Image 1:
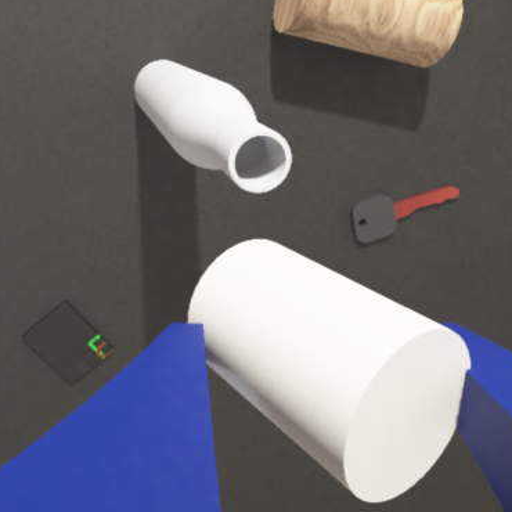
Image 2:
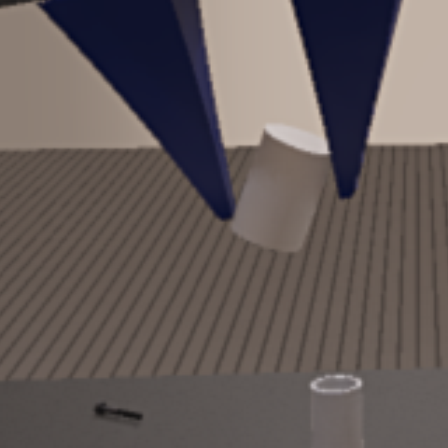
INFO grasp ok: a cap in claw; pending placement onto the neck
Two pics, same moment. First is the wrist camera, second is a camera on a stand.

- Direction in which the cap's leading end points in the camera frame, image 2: [-0.37, 0.91, 0.20]
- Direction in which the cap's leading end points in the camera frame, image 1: [-0.52, -0.24, 0.82]
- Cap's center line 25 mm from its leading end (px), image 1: [408, 414]
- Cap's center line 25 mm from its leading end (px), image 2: [300, 140]
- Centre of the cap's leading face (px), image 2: [265, 236]
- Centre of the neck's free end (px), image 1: [260, 161]
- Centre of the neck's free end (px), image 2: [335, 383]
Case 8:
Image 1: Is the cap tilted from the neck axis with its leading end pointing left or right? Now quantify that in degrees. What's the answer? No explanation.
Left, 21°
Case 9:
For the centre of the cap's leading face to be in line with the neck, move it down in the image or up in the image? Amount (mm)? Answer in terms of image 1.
Up, 8.8 mm
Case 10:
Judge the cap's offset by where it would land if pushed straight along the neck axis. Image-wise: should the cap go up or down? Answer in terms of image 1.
Up
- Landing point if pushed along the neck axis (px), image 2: [271, 395]
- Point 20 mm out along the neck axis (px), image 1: [298, 190]
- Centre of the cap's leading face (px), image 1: [244, 303]
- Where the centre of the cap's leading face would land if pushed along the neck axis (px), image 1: [186, 209]
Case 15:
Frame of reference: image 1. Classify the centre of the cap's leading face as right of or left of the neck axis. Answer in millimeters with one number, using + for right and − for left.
-14.4
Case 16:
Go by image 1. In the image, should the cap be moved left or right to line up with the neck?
Right
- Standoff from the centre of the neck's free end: 39.6 mm
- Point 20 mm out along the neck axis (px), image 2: [333, 305]
